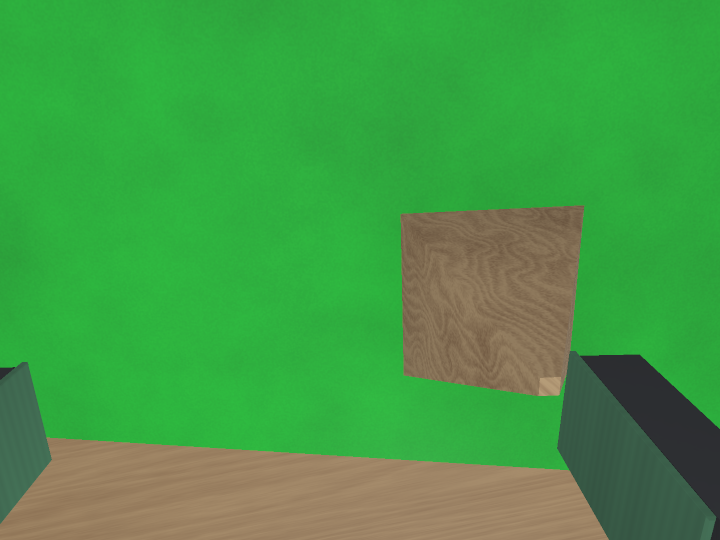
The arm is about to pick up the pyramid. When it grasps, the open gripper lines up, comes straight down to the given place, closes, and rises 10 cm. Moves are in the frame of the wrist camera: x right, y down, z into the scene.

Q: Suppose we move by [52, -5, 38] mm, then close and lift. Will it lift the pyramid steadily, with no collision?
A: Yes

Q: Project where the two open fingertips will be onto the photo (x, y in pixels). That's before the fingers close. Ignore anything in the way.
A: [333, 354] and [707, 346]

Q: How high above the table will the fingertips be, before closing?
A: 39 mm

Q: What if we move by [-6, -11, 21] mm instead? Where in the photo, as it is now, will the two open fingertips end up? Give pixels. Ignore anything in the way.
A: [70, 339] and [499, 330]
